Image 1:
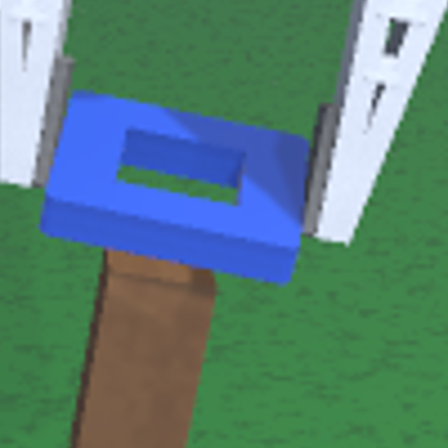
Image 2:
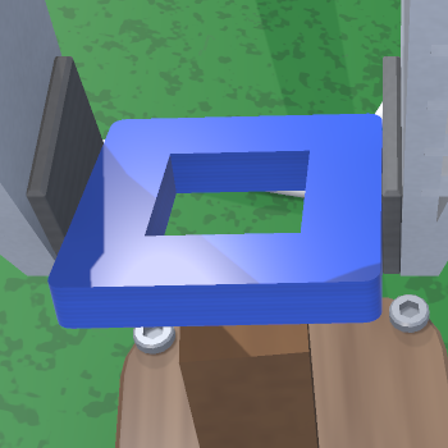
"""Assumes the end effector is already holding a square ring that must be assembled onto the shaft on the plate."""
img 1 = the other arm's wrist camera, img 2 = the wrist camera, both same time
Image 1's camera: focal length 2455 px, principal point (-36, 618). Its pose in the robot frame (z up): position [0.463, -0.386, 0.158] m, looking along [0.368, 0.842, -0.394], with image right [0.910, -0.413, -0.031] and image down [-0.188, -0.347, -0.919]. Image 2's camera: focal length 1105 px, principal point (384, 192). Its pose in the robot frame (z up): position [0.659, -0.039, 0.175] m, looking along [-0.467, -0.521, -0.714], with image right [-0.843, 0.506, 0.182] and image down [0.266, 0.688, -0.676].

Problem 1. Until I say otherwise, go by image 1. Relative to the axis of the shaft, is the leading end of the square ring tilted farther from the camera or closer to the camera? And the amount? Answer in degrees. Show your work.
If it were straight, the square ring would be seen about 77° from end-on
It's seen about 63° from end-on
Its tail end leans 77 - 63 = 14° closer to the camera, so its leading end points farther from the camera
So: farther, 14 degrees
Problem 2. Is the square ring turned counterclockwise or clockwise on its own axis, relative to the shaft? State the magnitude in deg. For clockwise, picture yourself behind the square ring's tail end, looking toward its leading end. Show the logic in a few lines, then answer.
Across its leading end, its midline runs from (52, 177) to (295, 228)
Matched to the shaft, that would run from (51, 183) to (294, 222)
So it's rolled about 6° clockwise
So: clockwise, 6 degrees
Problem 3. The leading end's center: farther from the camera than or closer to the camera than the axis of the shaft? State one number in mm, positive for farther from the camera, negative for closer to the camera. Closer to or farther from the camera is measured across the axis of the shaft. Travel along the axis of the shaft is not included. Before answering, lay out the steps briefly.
Image 1: leading end at (173, 203), shaft at (160, 265)
Image 2: leading end at (236, 231), shaft at (243, 305)
Let g be the gap along the axis, d the offset away from image 1's camera, and s the offset to the right in image 1
s ≈ 0.1 mm
In image 1 it looks 8.2 mm out along the axis: 0.97 g + 0.25 d = 8.2
In image 2 it looks 8.1 mm out along the axis: 0.6 g - 0.78 d + 0.17 s = 8.1
Solving: g = 9.3 mm, d = -3.2 mm
So: -3.2
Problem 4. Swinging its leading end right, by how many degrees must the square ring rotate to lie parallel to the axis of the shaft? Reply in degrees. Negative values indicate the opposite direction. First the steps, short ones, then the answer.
Leading end at (173, 203)
10 mm back along its center line: (189, 134)
If it were straight, that would be at (187, 127)
The difference has a component of 2.4 px right
At about 7.78 px/mm, that's 2.4 / 7.78 = 0.3 mm
Its tail end leans asin(0.3 / 10) = 2° that way, so its leading end points left
So: +2
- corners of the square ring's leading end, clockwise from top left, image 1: (66, 125), (299, 173), (289, 287), (36, 234)
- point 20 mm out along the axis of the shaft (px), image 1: (188, 116)
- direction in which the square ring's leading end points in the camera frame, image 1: [-0.15, 0.78, 0.60]
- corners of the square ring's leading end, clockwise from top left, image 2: (120, 157), (383, 151), (382, 324), (54, 331)
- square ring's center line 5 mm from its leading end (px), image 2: (232, 194)
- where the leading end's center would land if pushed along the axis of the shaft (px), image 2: (244, 282)
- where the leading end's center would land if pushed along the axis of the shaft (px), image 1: (160, 271)
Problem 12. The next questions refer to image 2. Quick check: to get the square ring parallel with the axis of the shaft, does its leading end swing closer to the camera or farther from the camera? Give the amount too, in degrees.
farther, 14 degrees
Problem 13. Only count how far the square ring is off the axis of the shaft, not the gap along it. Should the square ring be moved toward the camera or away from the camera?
toward the camera
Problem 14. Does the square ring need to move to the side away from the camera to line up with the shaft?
No
